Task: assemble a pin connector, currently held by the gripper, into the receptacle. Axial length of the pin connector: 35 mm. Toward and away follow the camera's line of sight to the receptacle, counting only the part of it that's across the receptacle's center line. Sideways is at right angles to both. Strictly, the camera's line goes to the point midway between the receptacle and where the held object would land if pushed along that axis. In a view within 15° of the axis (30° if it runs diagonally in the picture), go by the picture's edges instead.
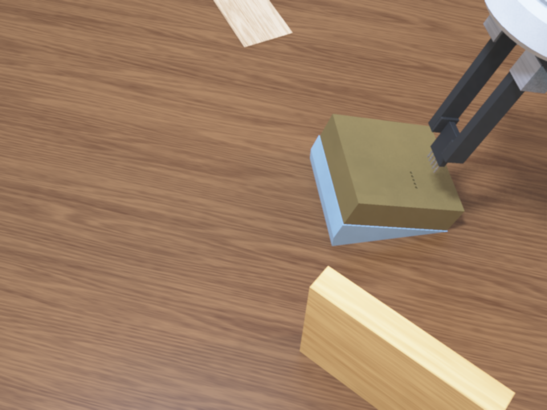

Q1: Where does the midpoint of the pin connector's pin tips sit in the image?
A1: [430, 164]
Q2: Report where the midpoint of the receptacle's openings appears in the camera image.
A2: [413, 179]
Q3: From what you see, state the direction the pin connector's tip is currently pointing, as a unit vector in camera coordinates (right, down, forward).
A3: [-0.33, 0.59, 0.74]
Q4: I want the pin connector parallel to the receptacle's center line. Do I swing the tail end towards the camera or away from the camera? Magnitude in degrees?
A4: 0°
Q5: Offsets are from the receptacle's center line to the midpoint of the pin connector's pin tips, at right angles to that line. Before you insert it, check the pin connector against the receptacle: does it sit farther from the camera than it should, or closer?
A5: Closer
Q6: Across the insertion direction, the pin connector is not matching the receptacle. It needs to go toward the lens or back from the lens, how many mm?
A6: Back from the lens, 5.7 mm.
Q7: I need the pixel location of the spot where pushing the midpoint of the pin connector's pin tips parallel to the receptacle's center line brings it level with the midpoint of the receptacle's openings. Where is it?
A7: [413, 186]
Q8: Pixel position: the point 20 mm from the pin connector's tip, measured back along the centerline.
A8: [445, 146]
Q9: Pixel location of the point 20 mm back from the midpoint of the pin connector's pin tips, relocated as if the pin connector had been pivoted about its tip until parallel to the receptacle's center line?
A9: [445, 146]
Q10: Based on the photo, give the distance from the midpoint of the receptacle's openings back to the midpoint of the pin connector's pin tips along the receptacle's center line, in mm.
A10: 25.2
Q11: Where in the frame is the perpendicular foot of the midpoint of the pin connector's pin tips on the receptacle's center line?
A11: [430, 158]
